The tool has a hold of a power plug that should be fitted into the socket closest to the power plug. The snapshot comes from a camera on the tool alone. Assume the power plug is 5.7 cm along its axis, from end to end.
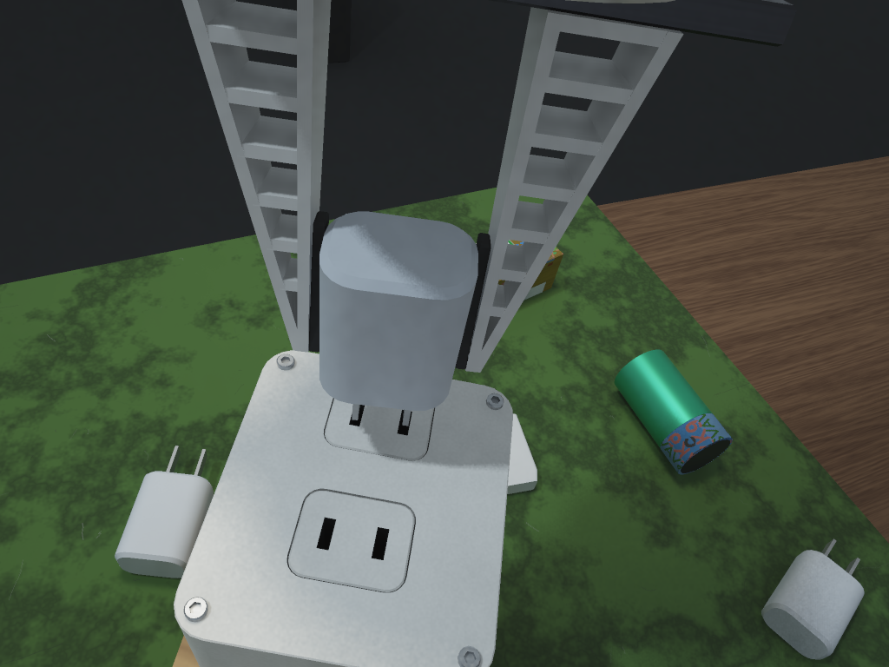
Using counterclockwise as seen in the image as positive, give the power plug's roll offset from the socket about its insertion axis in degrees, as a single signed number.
5

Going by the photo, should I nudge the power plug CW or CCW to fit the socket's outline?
Nudge it 5° CW.

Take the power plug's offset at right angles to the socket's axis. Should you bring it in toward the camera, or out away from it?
Out away from it
